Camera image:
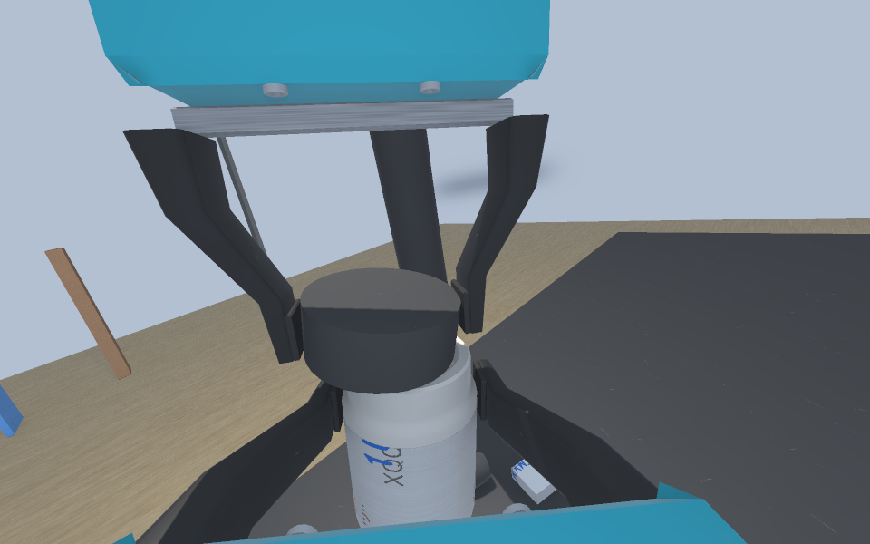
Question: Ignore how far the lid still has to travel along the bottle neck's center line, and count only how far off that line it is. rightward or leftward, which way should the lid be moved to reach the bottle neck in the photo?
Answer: rightward
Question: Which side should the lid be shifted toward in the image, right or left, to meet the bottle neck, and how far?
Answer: Right, 8.9 mm
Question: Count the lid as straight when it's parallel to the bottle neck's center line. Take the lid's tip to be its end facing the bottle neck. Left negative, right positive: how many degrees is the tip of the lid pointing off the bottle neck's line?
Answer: -6°
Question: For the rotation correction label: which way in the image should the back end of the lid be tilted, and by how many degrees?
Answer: Left, 6°
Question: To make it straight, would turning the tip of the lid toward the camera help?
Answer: Yes
